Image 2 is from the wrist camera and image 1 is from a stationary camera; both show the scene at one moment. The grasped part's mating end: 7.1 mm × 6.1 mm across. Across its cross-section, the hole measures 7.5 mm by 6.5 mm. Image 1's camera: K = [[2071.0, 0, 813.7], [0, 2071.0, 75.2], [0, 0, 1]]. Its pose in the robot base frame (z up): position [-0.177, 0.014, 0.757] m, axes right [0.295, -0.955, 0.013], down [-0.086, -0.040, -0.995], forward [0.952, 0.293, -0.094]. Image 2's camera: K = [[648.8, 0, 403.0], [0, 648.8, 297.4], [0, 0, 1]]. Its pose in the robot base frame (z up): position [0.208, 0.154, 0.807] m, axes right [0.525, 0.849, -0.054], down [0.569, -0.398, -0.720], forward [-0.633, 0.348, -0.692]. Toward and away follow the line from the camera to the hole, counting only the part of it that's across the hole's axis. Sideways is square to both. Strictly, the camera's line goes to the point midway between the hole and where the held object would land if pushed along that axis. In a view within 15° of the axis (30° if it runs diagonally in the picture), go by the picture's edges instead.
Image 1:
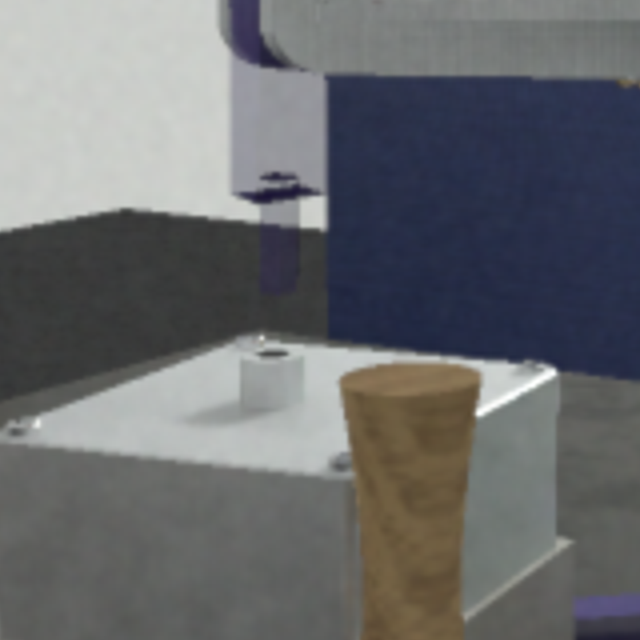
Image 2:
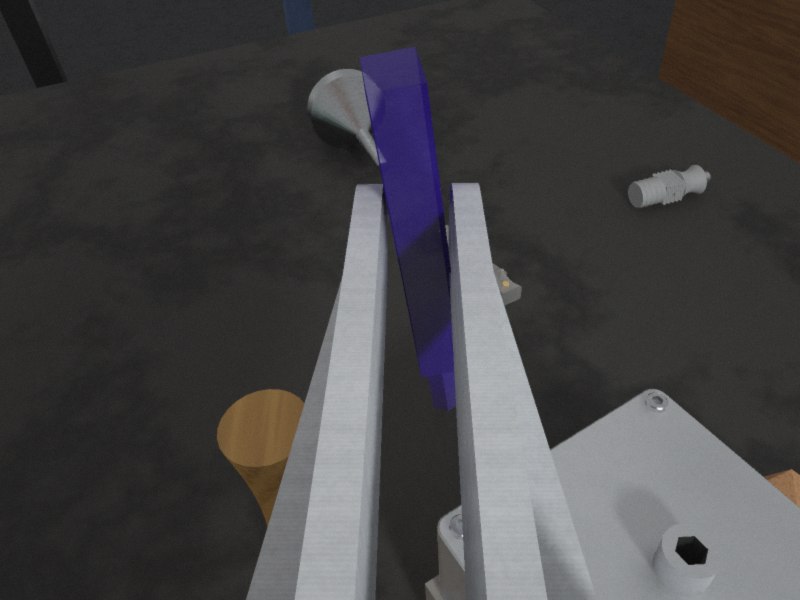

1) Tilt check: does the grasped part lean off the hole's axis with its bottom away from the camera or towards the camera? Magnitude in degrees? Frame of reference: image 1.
5 deg away

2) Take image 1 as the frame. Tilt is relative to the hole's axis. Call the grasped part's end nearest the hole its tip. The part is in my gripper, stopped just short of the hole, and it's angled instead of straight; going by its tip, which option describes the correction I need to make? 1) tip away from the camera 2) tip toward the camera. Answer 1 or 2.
2

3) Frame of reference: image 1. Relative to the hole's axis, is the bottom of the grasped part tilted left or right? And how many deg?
1 deg left
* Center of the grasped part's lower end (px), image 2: (445, 399)
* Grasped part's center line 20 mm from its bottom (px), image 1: (278, 176)
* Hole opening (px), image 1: (272, 354)
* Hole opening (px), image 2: (691, 550)
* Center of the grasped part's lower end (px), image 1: (277, 289)
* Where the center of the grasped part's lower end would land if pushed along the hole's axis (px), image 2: (446, 458)

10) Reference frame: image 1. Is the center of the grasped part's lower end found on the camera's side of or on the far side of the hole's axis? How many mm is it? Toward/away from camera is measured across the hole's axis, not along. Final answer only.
60 mm to the camera's side

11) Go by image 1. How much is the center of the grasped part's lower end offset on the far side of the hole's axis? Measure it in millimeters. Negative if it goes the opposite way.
-60
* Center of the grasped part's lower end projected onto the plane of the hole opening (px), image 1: (279, 430)
